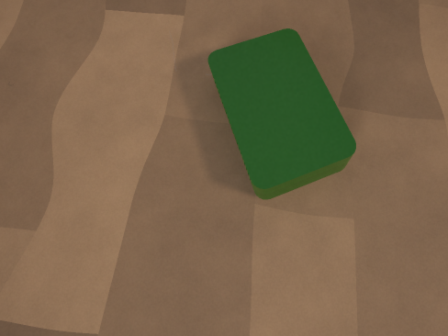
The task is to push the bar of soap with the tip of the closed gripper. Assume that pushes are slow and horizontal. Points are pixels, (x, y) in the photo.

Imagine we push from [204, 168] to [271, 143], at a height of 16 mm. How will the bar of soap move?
It slides, and turns counterclockwise by about 10° (seen from above).
